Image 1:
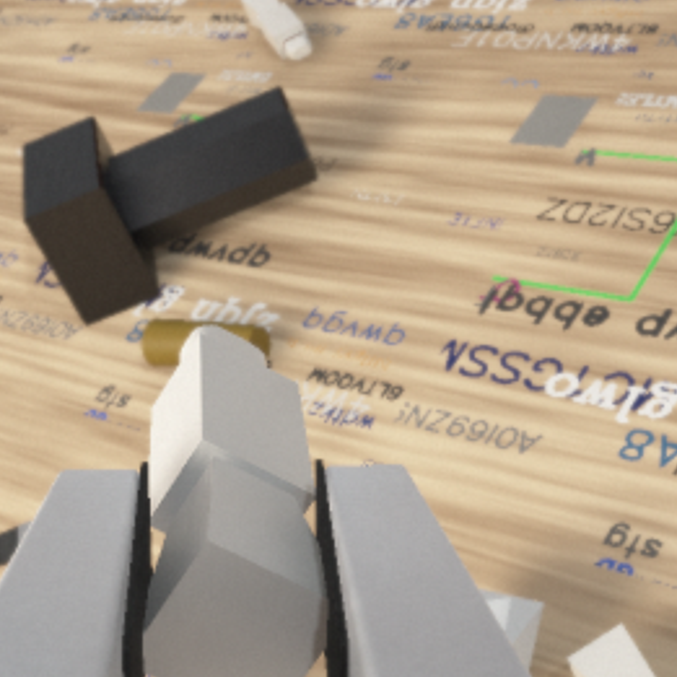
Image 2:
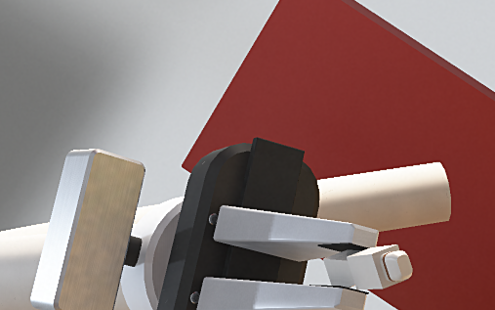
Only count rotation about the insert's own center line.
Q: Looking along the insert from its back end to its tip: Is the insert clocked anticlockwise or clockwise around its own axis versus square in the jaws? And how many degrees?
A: clockwise, 31°

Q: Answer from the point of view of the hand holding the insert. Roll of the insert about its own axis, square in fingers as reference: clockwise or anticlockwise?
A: clockwise

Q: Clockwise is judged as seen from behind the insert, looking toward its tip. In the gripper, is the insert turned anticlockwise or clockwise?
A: clockwise

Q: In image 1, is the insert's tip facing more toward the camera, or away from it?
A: away

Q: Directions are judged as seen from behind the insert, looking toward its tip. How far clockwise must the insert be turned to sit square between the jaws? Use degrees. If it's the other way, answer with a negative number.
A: -31
